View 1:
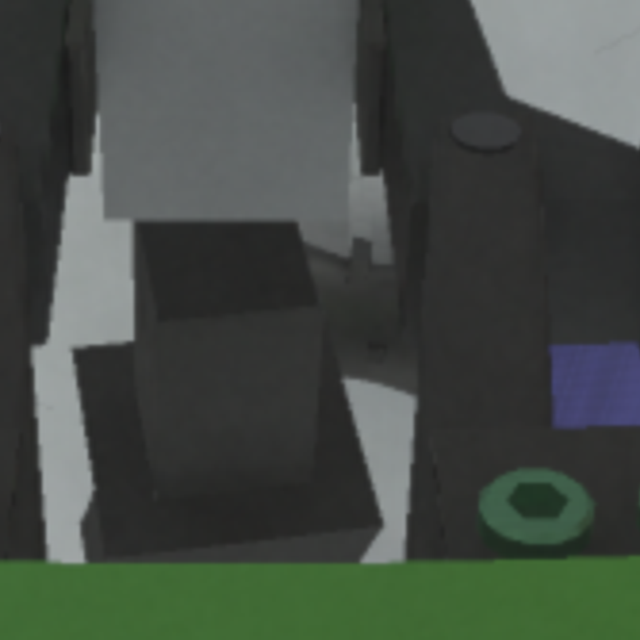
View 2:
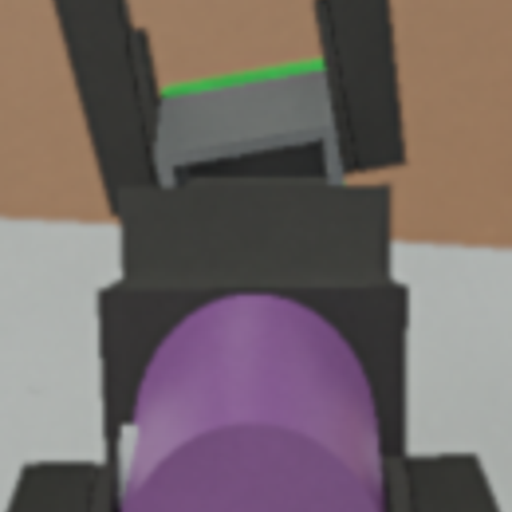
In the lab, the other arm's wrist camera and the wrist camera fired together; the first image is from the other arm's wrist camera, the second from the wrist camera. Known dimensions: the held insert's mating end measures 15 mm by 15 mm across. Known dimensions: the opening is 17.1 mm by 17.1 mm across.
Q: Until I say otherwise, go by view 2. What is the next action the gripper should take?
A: Roll the held insert 9.5° anticlockwise, as seen from its tail end. Move the held insert 2 mm away from the viewer. Then push it straight in.
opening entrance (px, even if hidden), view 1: (225, 141)
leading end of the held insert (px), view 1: (225, 258)
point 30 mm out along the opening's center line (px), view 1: (225, 380)
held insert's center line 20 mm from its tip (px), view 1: (222, 409)
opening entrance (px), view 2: (260, 224)
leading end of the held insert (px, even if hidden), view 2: (258, 241)
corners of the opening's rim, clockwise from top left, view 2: (171, 167), (321, 140), (347, 281), (200, 306)
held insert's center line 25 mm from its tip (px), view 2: (257, 325)
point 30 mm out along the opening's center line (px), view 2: (264, 319)
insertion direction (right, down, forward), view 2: [-0.01, -0.43, 0.90]
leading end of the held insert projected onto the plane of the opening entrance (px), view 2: (257, 206)
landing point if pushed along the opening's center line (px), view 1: (225, 158)
